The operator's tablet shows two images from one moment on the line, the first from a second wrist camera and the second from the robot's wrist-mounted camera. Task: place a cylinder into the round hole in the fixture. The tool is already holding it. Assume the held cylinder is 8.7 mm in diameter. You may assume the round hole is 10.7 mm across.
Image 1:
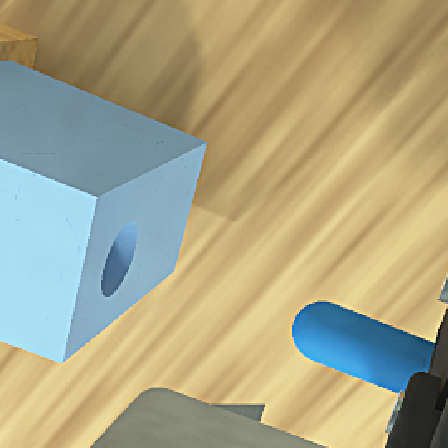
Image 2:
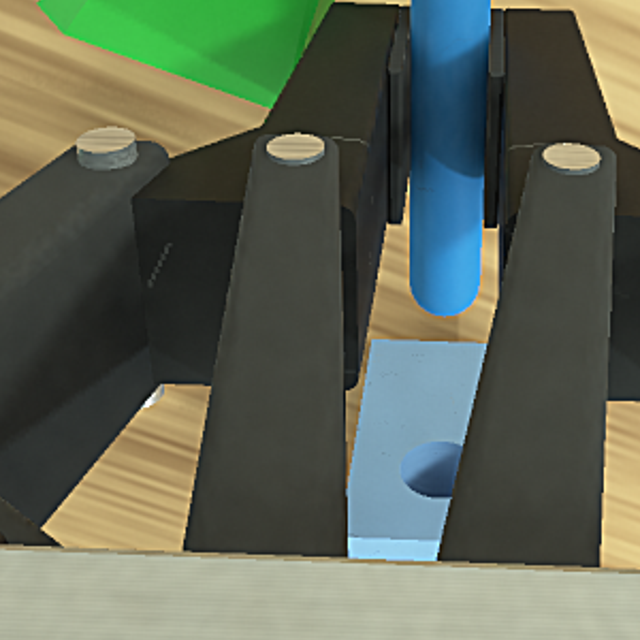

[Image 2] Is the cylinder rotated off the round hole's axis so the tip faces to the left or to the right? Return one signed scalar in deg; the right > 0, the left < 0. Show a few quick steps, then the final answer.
Tip at (444, 309)
30 mm back along its center line: (449, 87)
If it were straight, that would be at (449, 87)
The difference has a component of 0.0 px to the left
At about 8.91 px/mm, that's 0.0 / 8.91 = 0.0 mm
Its rear end leans asin(0.0 / 30) = 0° that way
Answer: 0
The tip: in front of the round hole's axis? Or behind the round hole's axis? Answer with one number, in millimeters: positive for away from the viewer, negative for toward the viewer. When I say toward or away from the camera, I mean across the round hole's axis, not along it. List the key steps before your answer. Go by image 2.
Image 2: tip at (444, 309), round hole at (440, 468)
Image 1: tip at (294, 320), round hole at (119, 259)
Let g be the gap along the axis, d the offset away from image 2's camera, and s the offset to the right in image 2
s ≈ 0.0 mm
In image 2 it looks 19.0 mm out along the axis: 0.74 g + 0.67 d = 19.0
In image 1 it looks 23.5 mm out along the axis: 0.96 g + 0.25 d + 0.12 s = 23.5
Solving: g = 24.0 mm, d = 1.9 mm
Answer: 1.9
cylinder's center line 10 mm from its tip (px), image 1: (361, 347)
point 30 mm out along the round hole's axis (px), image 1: (332, 342)
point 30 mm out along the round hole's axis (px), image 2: (444, 277)
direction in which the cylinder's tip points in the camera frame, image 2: [-0.03, 0.89, 0.45]
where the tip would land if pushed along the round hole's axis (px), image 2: (440, 458)
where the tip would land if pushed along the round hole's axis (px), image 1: (126, 255)
